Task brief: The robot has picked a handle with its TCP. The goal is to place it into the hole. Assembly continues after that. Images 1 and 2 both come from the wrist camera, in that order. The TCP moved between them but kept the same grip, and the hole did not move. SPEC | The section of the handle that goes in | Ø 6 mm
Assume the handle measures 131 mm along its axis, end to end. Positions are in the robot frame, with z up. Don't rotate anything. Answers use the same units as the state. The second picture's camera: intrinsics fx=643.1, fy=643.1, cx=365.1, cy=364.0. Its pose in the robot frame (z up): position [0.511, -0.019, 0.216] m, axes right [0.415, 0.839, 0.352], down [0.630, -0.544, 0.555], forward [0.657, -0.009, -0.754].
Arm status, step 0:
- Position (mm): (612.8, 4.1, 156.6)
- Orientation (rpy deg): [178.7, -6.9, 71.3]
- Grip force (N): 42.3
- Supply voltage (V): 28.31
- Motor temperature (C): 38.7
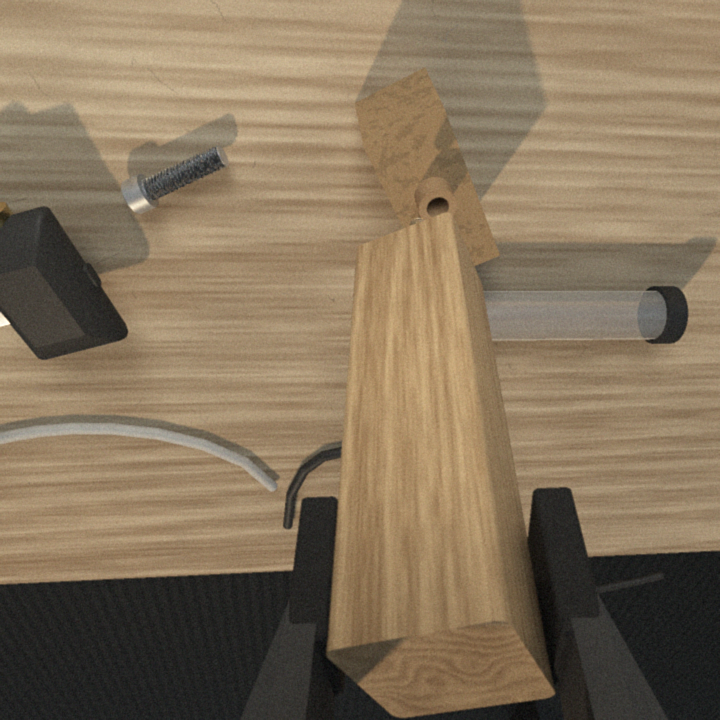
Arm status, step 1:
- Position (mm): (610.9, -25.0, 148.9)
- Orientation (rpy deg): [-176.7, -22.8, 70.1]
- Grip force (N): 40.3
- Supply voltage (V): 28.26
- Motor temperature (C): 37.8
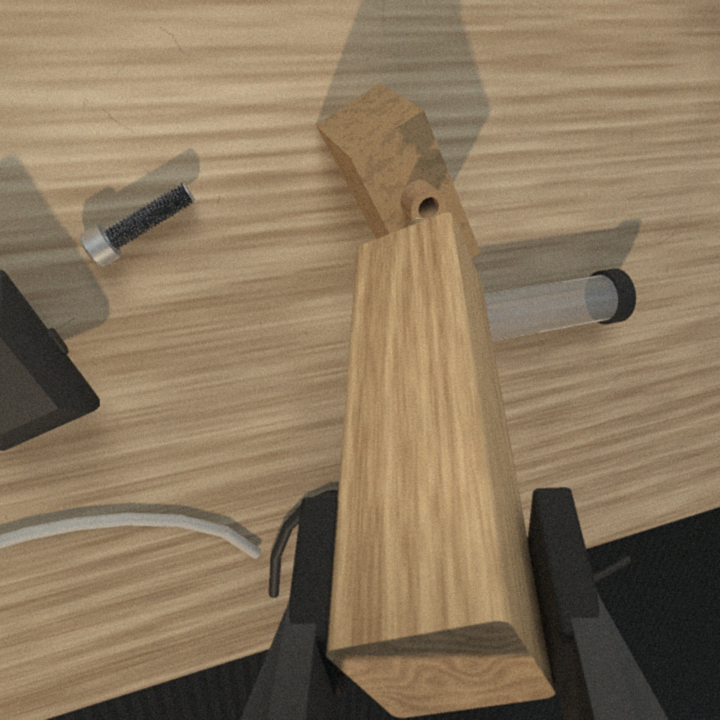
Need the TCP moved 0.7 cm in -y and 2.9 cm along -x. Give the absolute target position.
(581.9, -32.0, 148.9)
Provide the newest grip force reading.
40.3 N
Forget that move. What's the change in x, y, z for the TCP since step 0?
(-1.9, -29.1, -7.7)
